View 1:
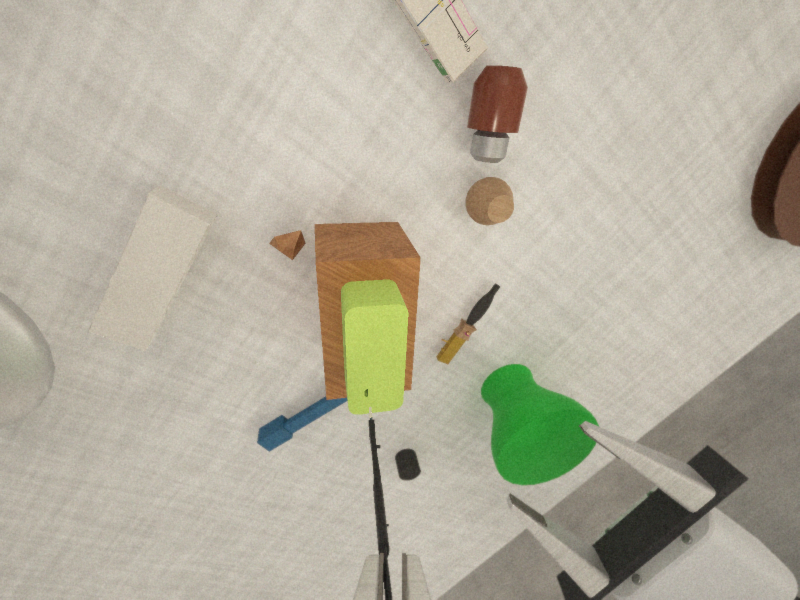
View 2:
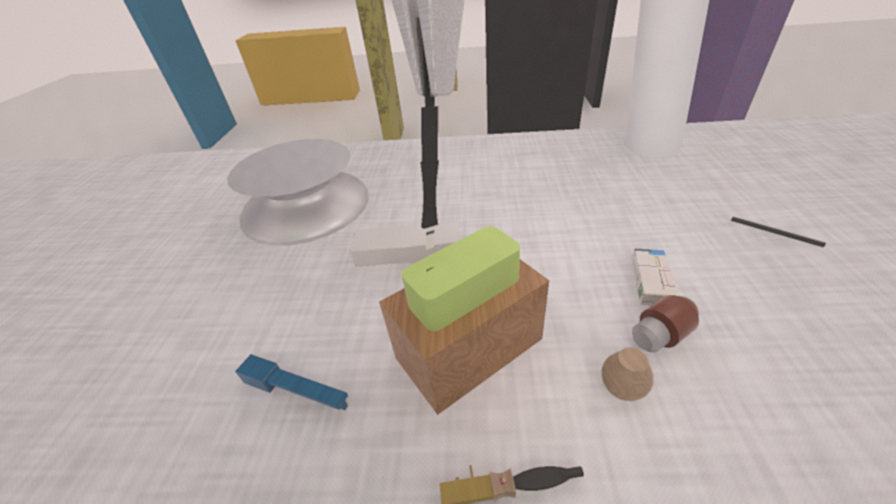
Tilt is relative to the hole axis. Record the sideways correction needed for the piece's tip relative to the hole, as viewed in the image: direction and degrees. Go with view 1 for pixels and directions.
Left, 3°

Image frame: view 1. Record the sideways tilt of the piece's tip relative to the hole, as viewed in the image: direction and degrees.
Right, 3°

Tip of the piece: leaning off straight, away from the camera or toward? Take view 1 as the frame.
Away

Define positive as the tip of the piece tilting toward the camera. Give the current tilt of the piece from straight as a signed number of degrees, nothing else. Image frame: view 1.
-11

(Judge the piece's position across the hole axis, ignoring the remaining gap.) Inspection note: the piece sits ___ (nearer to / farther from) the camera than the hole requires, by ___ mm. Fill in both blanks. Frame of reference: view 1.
Nearer to, 2 mm

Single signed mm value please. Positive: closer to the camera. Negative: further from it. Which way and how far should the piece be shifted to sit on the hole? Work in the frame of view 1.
-2

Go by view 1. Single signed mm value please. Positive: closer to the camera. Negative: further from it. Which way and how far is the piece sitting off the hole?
2
